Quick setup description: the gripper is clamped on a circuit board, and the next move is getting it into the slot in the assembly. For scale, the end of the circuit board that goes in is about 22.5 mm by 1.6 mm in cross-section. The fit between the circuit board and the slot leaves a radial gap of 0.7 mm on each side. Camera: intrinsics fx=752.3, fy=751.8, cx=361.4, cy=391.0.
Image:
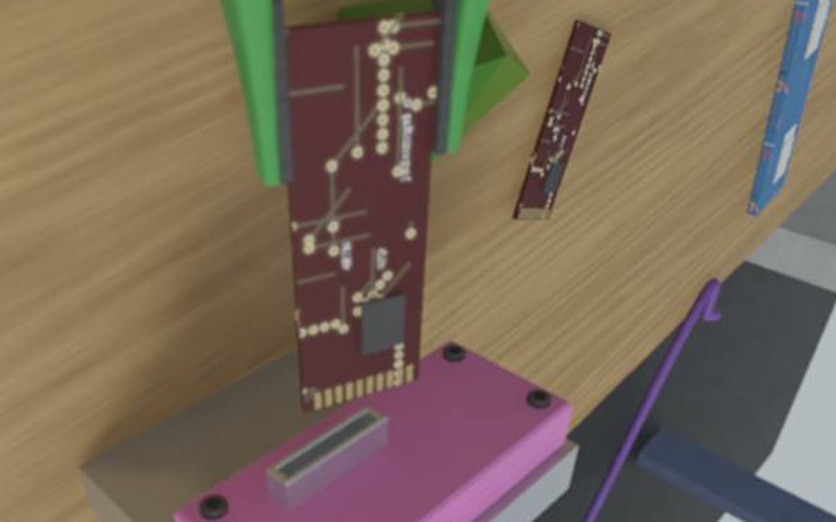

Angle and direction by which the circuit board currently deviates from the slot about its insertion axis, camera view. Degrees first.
19.1° clockwise
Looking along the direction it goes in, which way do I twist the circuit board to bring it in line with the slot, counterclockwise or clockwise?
Twist it 19.1° counterclockwise.
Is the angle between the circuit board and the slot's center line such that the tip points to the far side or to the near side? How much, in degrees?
0.0°
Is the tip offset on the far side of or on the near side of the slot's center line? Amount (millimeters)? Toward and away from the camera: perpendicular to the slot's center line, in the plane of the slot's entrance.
Near side, 3.2 mm
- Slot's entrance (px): [329, 441]
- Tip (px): [361, 394]
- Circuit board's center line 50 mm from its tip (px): [361, 112]
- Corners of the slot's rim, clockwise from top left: [276, 468], [367, 410], [378, 417], [287, 476]
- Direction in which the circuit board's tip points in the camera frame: [0.00, 0.78, 0.62]
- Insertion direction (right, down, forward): [0.00, 0.78, 0.62]
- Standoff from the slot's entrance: 14.3 mm
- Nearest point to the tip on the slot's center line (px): [327, 383]
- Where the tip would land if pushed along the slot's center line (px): [361, 452]
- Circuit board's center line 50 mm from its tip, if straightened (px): [361, 112]
